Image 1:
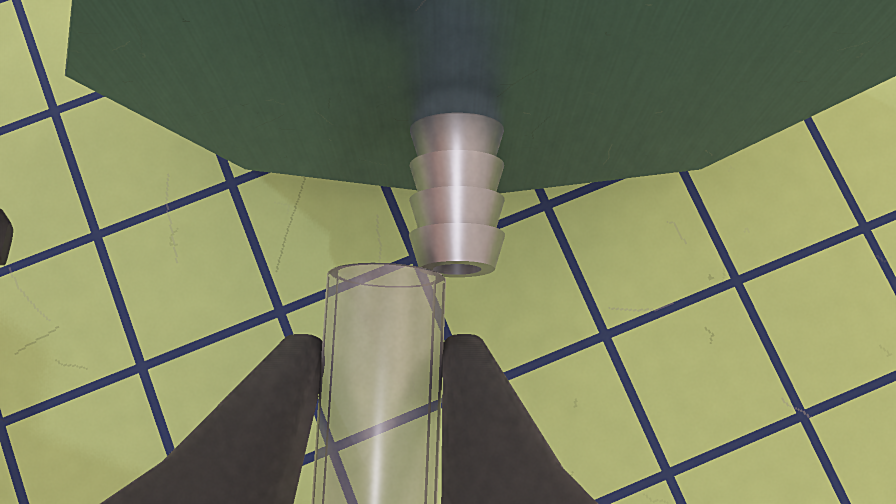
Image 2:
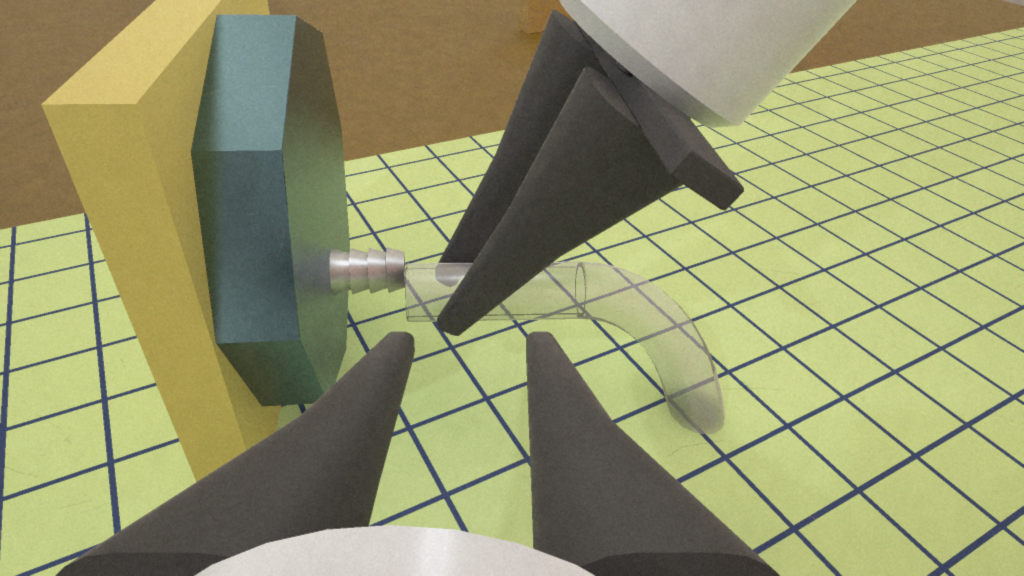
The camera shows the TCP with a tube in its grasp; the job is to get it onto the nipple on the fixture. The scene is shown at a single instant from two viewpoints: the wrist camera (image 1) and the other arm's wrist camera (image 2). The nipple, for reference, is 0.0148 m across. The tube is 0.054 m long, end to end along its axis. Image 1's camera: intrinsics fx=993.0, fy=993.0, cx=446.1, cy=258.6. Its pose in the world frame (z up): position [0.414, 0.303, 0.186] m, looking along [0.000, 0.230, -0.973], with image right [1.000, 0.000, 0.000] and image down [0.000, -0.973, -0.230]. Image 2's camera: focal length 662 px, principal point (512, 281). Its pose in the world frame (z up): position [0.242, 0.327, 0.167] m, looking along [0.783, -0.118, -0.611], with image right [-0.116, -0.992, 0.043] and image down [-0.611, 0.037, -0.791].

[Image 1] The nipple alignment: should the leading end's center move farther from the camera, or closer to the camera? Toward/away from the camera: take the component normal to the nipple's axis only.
Closer
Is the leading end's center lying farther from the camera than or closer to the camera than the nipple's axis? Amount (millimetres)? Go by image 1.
Farther, 1 mm
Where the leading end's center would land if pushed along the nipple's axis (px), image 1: (386, 270)
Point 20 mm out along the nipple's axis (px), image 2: (466, 267)
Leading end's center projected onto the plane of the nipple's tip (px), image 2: (404, 292)
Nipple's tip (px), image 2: (404, 269)
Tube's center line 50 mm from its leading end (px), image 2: (566, 290)
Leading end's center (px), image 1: (386, 275)
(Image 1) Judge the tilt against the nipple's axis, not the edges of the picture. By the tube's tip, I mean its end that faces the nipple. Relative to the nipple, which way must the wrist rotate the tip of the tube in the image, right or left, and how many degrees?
Left, 2.2 degrees
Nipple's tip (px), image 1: (457, 269)
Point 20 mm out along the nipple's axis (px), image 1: (457, 401)
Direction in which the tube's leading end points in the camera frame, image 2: [-1.00, 0.01, -0.09]
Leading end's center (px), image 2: (407, 292)
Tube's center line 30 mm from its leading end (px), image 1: (376, 475)
